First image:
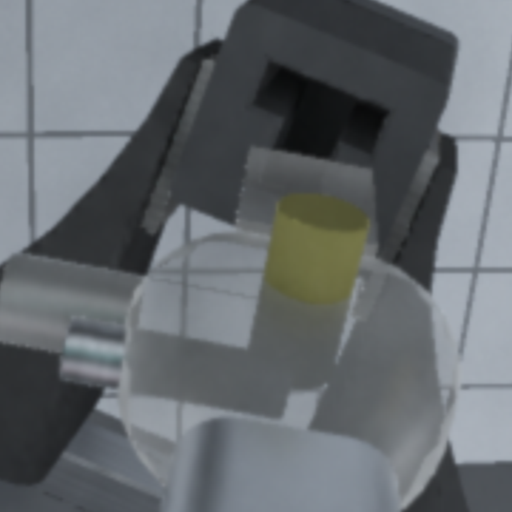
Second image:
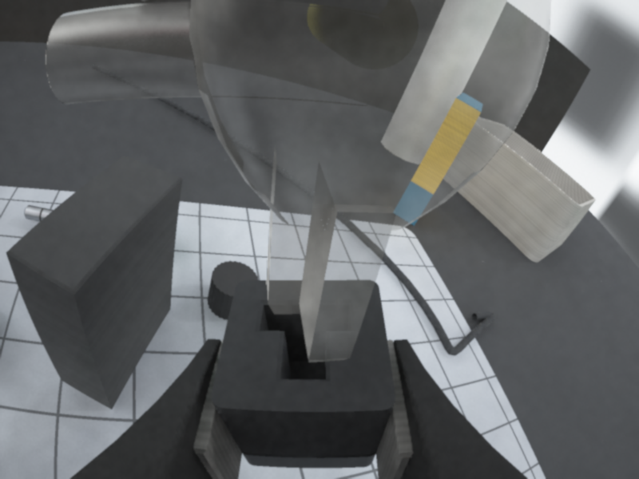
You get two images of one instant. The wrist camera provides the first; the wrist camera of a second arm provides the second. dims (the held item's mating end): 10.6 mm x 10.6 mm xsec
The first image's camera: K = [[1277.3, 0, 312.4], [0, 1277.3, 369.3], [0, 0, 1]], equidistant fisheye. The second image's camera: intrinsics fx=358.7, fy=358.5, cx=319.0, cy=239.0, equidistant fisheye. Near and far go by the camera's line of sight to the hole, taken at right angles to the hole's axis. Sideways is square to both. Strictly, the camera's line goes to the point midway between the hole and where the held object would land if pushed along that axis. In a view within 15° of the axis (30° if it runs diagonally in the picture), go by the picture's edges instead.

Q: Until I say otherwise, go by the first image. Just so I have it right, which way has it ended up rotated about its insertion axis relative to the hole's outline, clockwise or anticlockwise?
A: Anticlockwise

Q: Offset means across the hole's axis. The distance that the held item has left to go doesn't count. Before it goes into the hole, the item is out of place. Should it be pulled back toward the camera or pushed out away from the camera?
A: Pulled back

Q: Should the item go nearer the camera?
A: Yes

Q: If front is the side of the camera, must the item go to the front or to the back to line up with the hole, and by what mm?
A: To the front, 3.3 mm.

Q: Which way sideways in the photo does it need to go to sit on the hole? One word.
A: left

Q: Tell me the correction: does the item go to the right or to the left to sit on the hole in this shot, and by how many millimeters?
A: To the left, 2.2 millimeters

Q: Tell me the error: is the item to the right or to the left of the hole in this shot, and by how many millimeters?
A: To the right, 2.2 millimeters

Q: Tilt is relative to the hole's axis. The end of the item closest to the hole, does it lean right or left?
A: It leans left.

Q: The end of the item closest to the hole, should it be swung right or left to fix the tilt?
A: It should be swung right.
